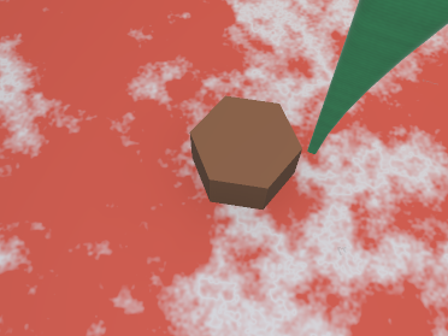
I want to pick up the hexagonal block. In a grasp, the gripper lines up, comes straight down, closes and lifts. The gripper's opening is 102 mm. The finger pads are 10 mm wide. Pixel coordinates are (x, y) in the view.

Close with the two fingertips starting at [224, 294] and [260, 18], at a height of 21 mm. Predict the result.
The fingers miss it, and close on air.
